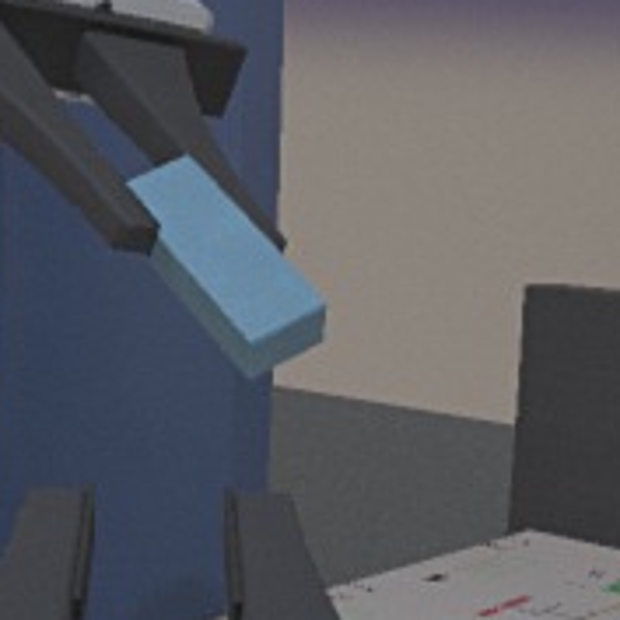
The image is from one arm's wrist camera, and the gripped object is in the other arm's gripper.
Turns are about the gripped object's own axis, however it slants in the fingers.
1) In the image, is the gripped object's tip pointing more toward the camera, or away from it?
toward
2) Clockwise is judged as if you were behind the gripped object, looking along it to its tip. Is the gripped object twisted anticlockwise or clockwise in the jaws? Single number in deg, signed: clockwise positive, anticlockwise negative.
28
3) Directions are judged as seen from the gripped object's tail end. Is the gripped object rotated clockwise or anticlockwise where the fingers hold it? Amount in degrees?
28° clockwise
